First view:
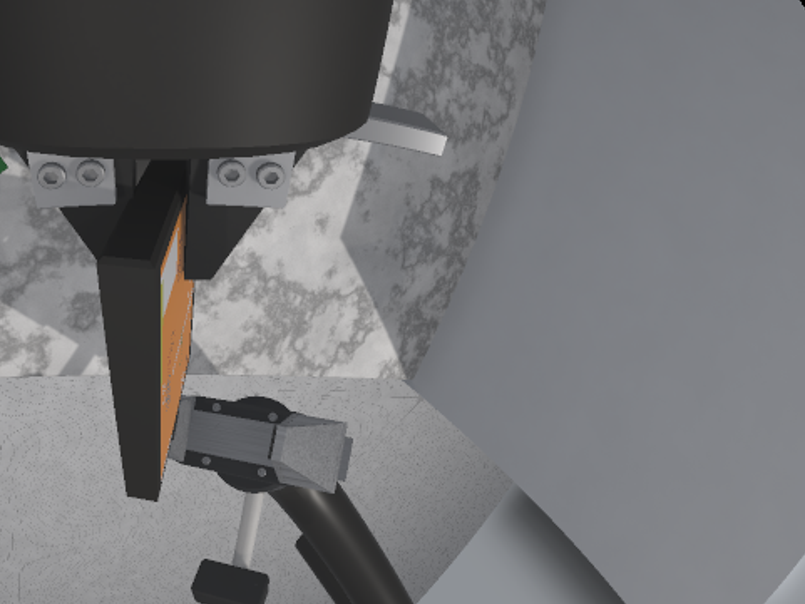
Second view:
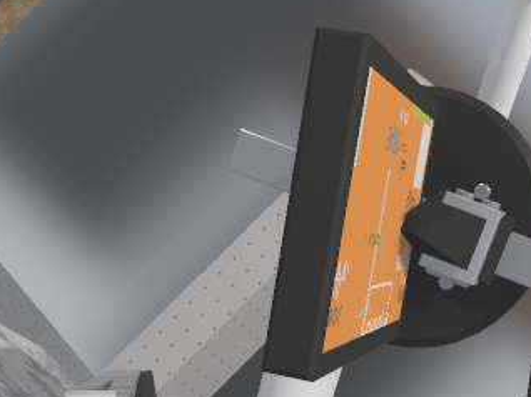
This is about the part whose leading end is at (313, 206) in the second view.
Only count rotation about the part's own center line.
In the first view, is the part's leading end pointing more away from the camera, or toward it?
away
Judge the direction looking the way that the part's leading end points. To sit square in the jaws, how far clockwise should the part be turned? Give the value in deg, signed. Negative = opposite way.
-11
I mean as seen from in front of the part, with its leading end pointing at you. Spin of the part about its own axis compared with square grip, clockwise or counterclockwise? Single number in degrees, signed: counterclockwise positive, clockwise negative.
11
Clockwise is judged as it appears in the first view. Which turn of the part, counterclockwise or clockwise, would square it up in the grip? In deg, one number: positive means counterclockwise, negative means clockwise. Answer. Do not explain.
11
